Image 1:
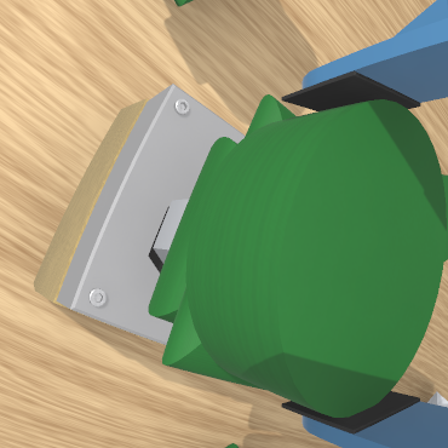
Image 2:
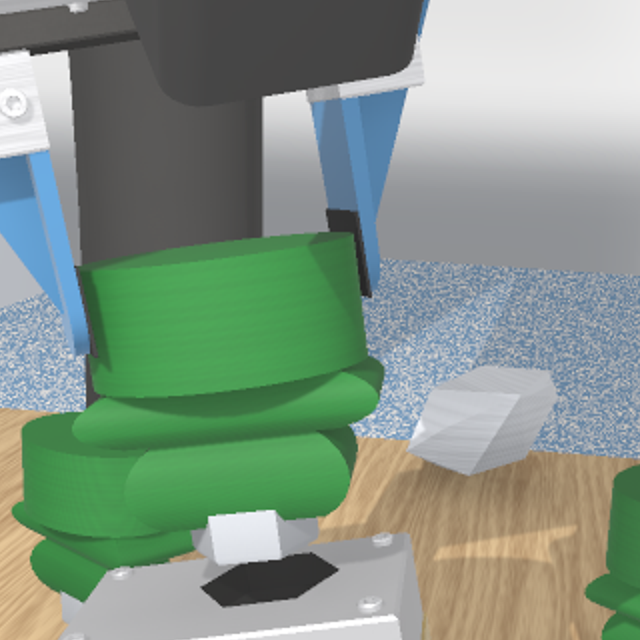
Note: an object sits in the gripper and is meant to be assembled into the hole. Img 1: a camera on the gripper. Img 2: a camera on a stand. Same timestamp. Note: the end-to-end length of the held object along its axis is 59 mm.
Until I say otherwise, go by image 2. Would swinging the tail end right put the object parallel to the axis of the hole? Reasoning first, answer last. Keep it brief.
Tip at [256, 545]
50 mm back along its center line: [220, 298]
If it were straight, that would be at [208, 301]
The difference has a component of 12.3 px right
At about 5.23 px/mm, that's 12.3 / 5.23 = 2.4 mm
Its tail end leans asin(2.4 / 50) = 3° that way, so its tip points left
Answer: no
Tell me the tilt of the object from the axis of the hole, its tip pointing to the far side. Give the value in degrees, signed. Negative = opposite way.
-1
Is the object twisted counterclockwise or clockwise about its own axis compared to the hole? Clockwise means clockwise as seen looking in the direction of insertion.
counterclockwise
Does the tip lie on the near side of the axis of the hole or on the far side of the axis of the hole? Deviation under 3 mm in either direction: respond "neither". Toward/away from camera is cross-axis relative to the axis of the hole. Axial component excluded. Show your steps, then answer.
Image 2: tip at [256, 545], hole at [269, 578]
Image 1: tip at [194, 241], hole at [195, 249]
Let g be the gap along the axis, d the offset away from image 2's camera, and s the offset to the right in image 2
s ≈ -1.2 mm
In image 2 it looks 7.1 mm out along the axis: 0.94 g + 0.34 d = 7.1
In image 1 it looks -0.1 mm out along the axis: 0.49 g + 0.86 d - 0.17 s = -0.1
Solving: g = 9.7 mm, d = -5.9 mm
Answer: near side
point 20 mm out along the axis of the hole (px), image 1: [233, 250]
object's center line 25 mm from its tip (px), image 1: [252, 245]
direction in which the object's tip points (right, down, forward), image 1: [-0.72, -0.05, 0.69]
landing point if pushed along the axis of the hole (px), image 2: [265, 589]
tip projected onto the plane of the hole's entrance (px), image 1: [178, 241]
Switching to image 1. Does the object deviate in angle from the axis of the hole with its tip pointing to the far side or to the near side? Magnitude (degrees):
1° to the near side
